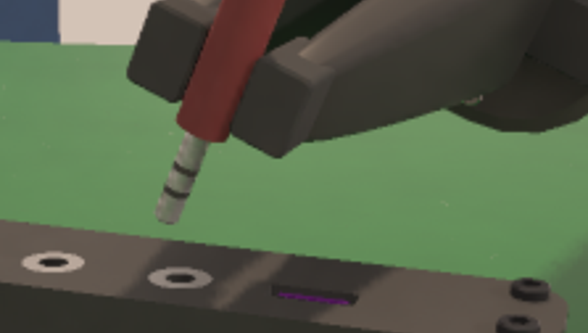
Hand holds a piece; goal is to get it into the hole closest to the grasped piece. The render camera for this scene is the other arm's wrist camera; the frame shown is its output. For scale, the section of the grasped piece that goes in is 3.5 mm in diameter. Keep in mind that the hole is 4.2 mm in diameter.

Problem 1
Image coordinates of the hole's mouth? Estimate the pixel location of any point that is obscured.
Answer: [180, 278]
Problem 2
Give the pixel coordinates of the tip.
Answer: [165, 219]
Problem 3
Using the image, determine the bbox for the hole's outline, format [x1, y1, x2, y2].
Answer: [164, 273, 195, 283]
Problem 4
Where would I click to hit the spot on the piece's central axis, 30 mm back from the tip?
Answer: [246, 16]
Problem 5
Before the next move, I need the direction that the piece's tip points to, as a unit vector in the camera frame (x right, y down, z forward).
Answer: [-0.38, 0.81, 0.45]
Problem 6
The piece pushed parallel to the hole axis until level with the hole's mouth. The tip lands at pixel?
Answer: [164, 275]
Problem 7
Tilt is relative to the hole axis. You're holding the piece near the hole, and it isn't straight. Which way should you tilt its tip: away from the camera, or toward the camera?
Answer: toward
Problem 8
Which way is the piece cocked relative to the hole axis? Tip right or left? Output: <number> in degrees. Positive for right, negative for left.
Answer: -19
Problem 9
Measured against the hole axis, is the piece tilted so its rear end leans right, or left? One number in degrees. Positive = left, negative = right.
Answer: -19
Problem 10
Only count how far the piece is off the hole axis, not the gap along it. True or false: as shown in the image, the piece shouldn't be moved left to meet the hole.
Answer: True
